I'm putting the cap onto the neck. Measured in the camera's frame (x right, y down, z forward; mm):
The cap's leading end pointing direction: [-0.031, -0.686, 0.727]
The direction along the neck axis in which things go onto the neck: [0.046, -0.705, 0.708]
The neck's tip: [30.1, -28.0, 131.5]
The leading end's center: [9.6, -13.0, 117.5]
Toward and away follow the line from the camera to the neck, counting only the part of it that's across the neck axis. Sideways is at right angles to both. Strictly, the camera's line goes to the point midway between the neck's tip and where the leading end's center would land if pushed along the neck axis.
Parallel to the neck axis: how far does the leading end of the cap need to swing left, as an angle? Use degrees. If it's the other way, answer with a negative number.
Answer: -5
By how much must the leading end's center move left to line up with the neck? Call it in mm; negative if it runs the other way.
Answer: -19.3
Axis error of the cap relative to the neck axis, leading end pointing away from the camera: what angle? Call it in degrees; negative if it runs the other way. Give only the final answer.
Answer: +1
